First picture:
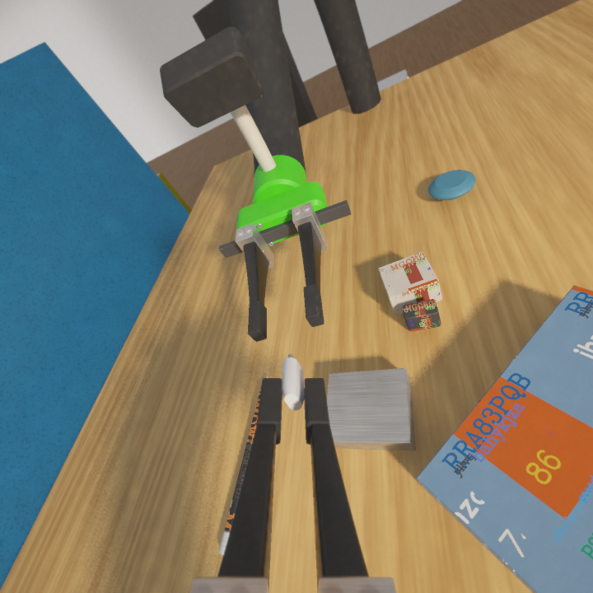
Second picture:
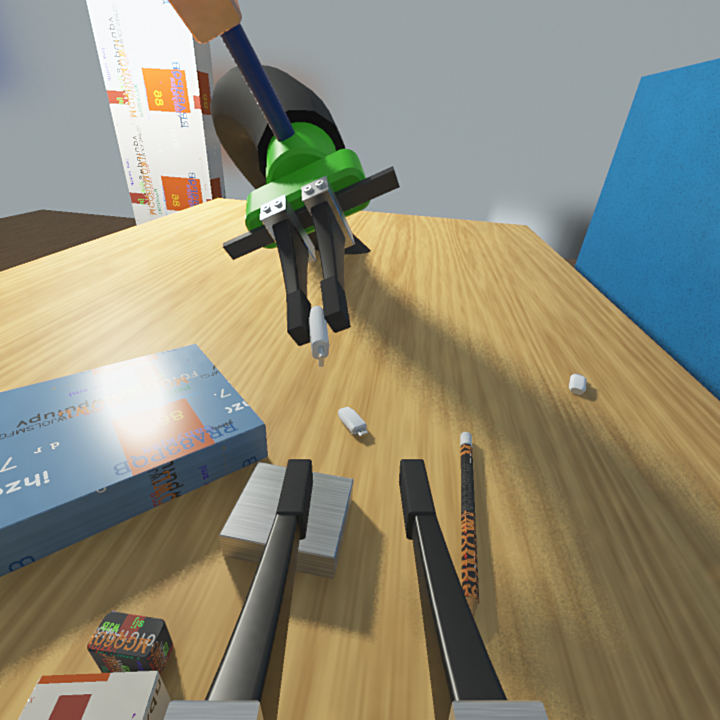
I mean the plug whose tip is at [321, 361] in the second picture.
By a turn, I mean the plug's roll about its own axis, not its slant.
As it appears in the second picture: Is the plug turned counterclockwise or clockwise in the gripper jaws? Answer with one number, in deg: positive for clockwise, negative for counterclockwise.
+28
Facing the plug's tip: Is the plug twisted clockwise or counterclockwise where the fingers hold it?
Clockwise
